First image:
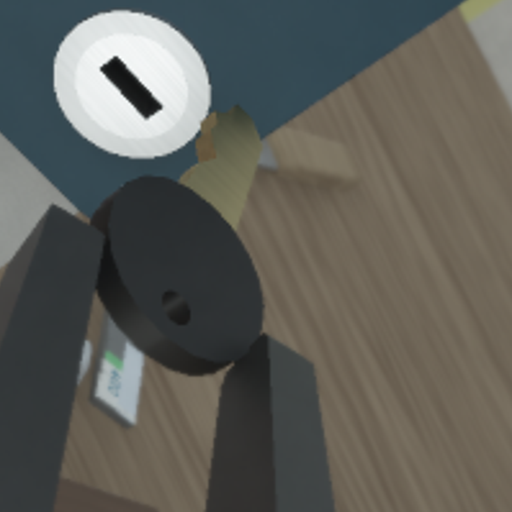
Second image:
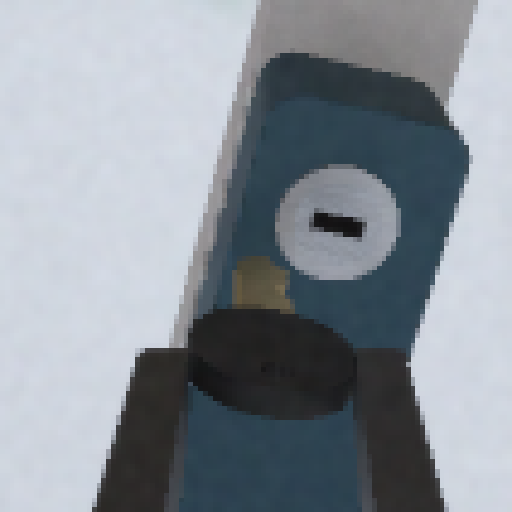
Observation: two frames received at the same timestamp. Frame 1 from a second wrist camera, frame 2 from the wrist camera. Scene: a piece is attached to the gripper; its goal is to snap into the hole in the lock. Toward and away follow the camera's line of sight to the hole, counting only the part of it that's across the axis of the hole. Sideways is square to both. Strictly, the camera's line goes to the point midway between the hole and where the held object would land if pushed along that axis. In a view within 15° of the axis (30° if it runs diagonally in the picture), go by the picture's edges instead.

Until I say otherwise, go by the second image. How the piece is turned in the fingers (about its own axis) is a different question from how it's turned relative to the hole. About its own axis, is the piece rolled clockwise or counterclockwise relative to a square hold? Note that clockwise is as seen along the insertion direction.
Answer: Clockwise

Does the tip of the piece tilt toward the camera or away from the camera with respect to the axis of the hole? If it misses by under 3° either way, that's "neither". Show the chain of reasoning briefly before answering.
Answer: If it were straight, the piece would be seen about 28° from end-on
It's seen about 22° from end-on
Its tail end leans 28 - 22 = 6° toward the camera, so its tip points away from the camera
Answer: Away

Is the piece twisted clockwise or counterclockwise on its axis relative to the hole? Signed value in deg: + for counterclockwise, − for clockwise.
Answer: 4

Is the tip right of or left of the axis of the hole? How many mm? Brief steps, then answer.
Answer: Tip at (261, 264), hole at (338, 224)
Gap along the axis ≈ 1.3 mm
Pushed straight in, it lands at (261, 260)
Its miss has a component of 81.6 px left
Scale that way ≈ 6.13 px/mm
Offset = 81.6 / 6.13 = 13.3 mm
Answer: Left, 13.3 mm

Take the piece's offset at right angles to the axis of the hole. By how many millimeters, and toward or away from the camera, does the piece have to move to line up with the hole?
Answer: 4.1 mm toward the camera.

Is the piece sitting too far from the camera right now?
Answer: Yes

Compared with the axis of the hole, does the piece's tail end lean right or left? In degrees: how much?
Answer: Right, 1°
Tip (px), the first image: (236, 116)
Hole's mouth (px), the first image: (131, 87)
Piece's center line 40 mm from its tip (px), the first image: (160, 325)
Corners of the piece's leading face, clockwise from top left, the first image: (222, 115), (237, 103), (251, 117), (236, 129)
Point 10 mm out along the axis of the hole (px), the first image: (114, 125)
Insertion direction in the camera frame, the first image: [0.12, -0.65, 0.75]
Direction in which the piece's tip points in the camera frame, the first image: [0.18, -0.70, 0.69]
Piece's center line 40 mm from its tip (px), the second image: (274, 391)
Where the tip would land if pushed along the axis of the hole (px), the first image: (238, 111)

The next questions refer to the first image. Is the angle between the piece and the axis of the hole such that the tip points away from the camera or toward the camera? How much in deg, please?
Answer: Toward, 6°

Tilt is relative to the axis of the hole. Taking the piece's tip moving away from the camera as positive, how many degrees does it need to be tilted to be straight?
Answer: 6°
